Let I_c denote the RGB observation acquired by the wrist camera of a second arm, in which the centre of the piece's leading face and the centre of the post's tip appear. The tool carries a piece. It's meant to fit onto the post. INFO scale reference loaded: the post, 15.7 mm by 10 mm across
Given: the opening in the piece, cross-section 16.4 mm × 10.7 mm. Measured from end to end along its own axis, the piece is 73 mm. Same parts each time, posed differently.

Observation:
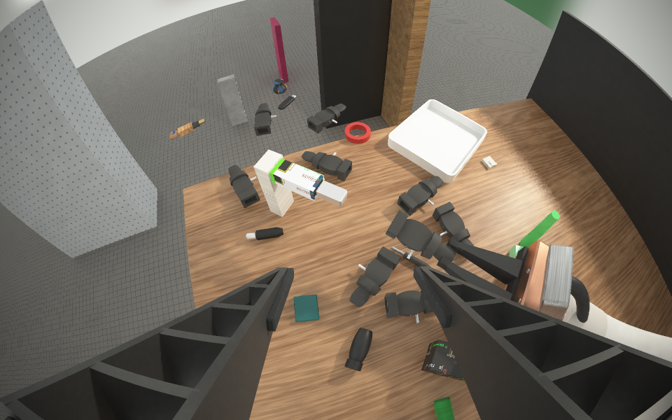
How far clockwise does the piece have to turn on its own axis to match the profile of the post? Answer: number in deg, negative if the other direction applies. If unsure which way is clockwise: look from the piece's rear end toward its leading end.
+17

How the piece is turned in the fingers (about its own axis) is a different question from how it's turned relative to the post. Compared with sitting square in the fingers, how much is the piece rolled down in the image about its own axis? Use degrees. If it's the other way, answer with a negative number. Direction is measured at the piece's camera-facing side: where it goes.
+17

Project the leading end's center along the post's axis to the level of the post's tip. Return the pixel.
(345, 201)

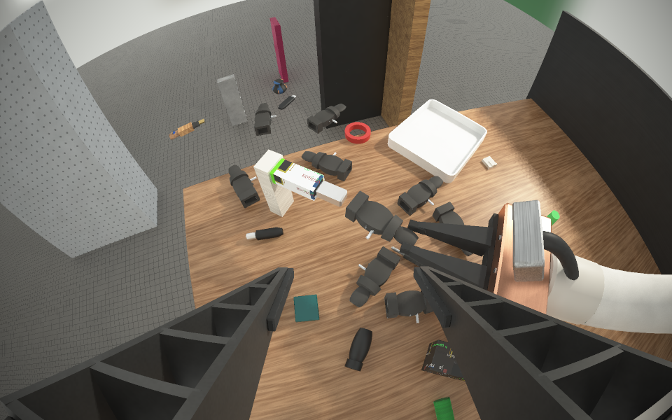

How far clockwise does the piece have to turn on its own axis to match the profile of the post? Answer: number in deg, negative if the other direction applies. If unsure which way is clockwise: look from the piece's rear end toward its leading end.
0

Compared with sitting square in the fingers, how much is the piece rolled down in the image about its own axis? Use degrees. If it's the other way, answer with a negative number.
+1

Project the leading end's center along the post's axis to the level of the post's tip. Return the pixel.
(343, 199)

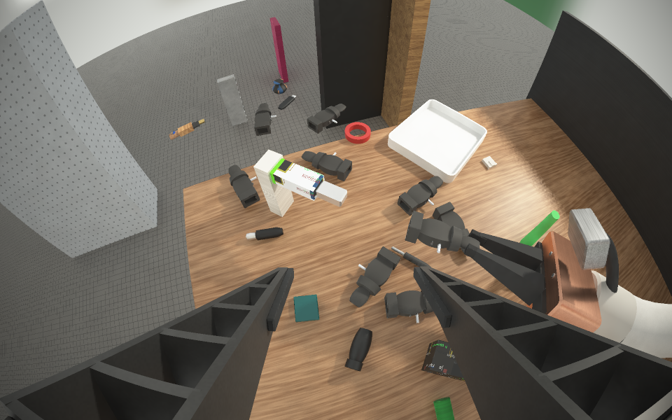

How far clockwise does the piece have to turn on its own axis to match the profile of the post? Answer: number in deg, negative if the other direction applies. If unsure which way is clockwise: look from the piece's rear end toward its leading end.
-17

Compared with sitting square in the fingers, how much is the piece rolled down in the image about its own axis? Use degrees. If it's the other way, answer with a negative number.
+6

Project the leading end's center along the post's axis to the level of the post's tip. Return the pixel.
(344, 197)

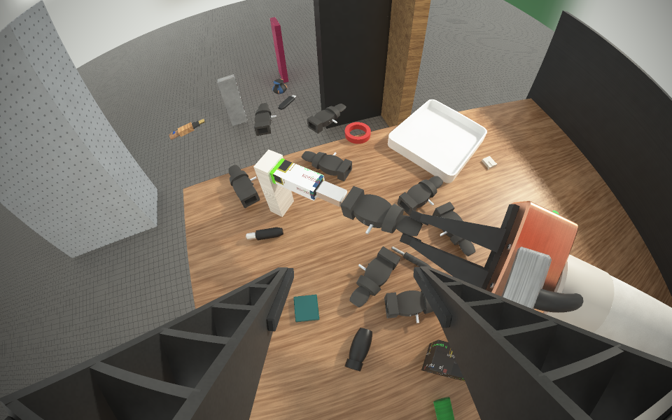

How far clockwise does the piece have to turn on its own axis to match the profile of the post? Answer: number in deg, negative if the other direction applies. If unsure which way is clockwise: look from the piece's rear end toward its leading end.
+3

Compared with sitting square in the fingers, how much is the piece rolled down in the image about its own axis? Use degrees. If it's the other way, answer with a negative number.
-31

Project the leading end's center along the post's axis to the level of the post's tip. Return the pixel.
(340, 197)

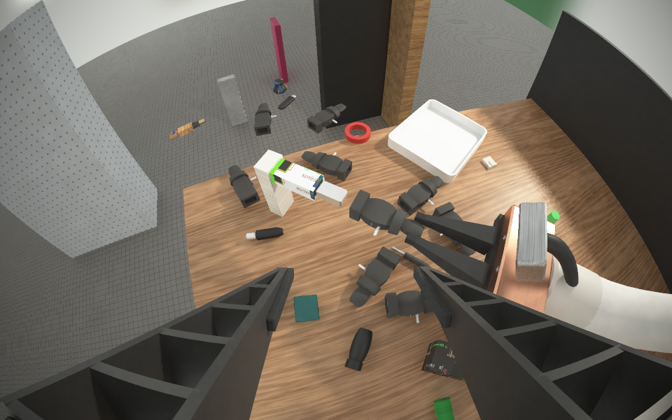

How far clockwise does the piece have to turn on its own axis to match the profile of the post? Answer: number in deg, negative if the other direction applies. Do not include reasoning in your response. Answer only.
0

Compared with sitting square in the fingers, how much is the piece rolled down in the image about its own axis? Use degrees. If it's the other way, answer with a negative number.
0

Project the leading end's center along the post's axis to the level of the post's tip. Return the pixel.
(344, 199)

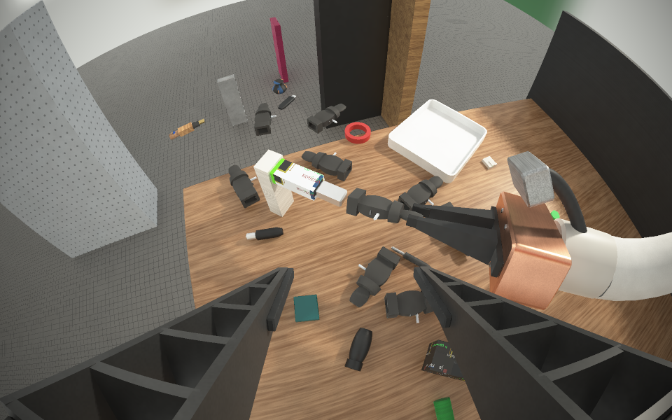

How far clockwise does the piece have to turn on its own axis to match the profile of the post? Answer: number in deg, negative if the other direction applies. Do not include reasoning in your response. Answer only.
-29

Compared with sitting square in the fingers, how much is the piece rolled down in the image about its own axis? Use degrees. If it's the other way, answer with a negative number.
0

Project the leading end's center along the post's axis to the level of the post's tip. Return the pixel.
(345, 197)

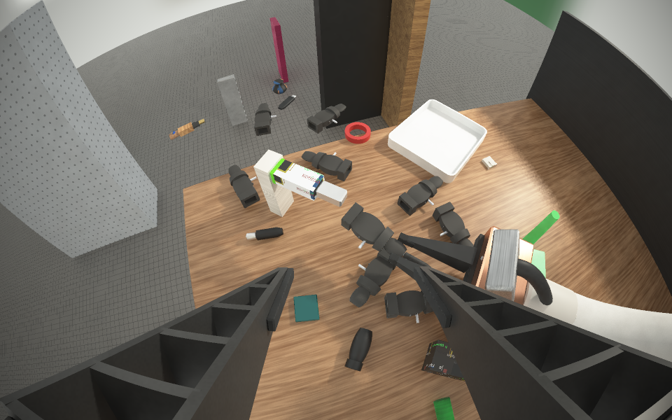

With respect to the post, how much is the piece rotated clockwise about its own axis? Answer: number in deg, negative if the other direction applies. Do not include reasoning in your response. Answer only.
-7

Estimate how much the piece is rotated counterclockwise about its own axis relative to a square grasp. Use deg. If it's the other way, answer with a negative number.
+7

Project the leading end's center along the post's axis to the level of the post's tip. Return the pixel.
(344, 211)

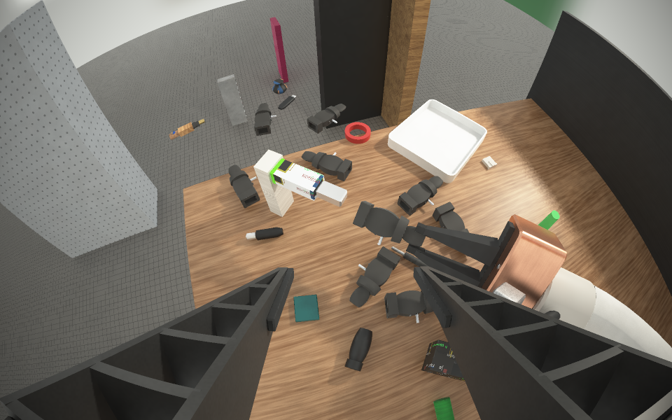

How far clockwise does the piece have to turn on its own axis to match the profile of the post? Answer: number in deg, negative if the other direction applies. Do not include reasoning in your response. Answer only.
+38

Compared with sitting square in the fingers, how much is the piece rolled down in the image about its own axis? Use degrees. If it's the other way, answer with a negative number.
-16

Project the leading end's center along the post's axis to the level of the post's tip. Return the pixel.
(344, 205)
